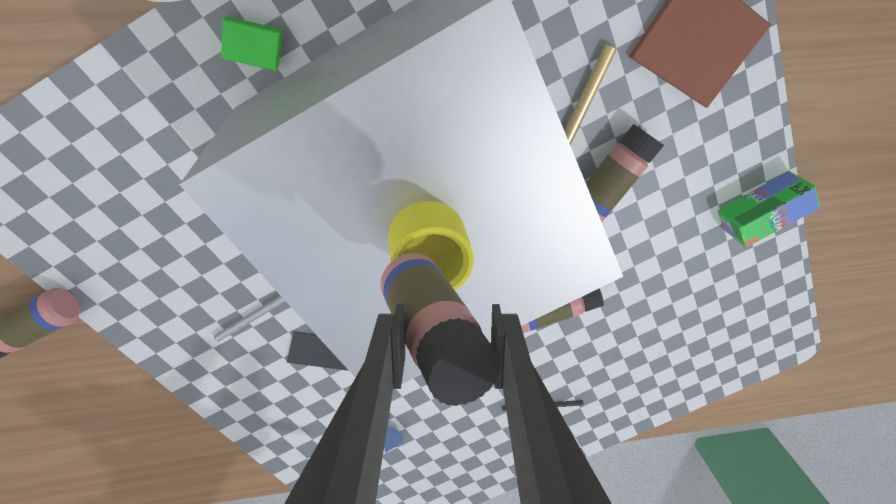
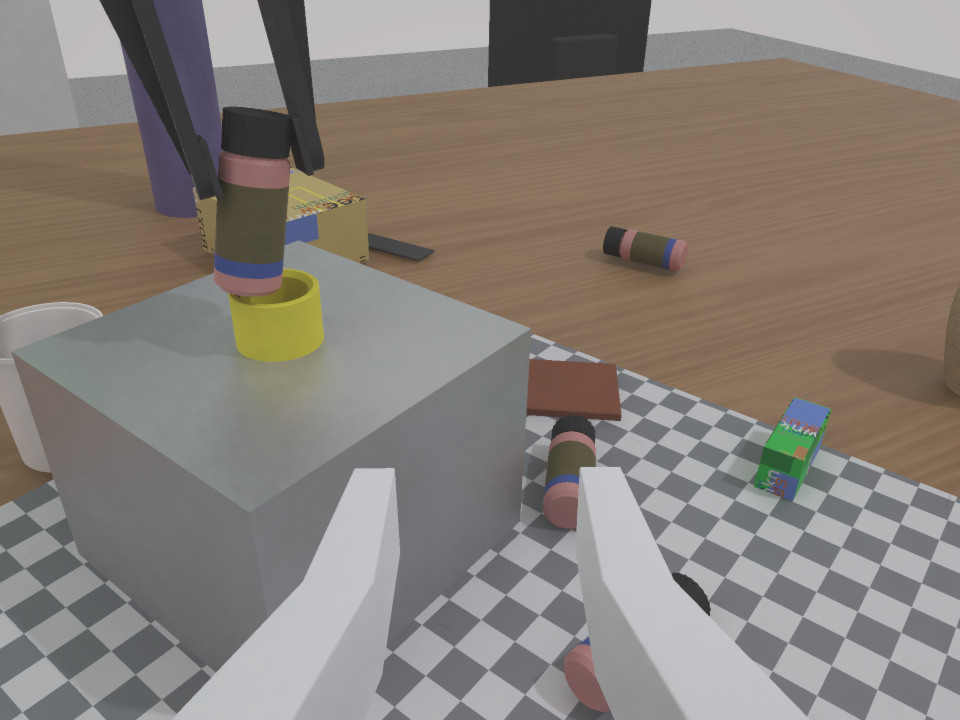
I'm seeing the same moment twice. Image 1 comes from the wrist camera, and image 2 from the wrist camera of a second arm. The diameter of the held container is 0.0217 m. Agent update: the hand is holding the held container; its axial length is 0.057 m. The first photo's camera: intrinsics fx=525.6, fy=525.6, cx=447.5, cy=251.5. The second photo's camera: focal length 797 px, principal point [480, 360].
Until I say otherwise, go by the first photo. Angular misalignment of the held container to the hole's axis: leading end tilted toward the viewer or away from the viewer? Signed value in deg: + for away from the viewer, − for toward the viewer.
4
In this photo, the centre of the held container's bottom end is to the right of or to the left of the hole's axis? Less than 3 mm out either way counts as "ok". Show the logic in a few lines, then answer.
Leading end at [408, 278], hole at [432, 264]
Gap along the axis ≈ 2.7 mm
Pushed straight in, it lands at [408, 274]
Its miss has a component of 25.9 px to the left
Scale that way ≈ 2.76 px/mm
Offset = 25.9 / 2.76 = 9.4 mm
Answer: Left
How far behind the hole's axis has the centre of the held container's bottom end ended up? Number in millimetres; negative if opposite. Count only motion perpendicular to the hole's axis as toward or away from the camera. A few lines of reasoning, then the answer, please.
The first photo: leading end at [408, 278], hole at [432, 264]
The second photo: leading end at [247, 287], hole at [273, 286]
Let g be the gap along the axis, d the offset away from the first photo's camera, and s the offset to the right in the first photo
s ≈ -9.4 mm
In the first photo it looks 3.2 mm out along the axis: 0.55 g + 0.84 d + 0.04 s = 3.2
In the second photo it looks 0.4 mm out along the axis: 0.9 g - 0.41 d + 0.11 s = 0.4
Solving: g = 2.7 mm, d = 2.5 mm
Answer: 2.5
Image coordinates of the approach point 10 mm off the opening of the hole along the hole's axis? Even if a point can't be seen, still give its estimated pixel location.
[436, 279]
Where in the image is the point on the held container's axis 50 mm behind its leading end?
[456, 360]
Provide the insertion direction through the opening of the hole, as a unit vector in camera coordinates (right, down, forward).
[-0.14, -0.52, 0.84]
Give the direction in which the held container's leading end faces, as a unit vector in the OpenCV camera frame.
[-0.33, -0.41, 0.85]
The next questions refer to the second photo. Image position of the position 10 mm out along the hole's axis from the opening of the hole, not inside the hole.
[270, 259]
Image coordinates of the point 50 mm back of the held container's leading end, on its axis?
[256, 134]
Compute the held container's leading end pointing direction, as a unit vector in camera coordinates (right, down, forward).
[-0.16, 0.92, 0.36]
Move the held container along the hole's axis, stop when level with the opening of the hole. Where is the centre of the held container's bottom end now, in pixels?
[248, 295]
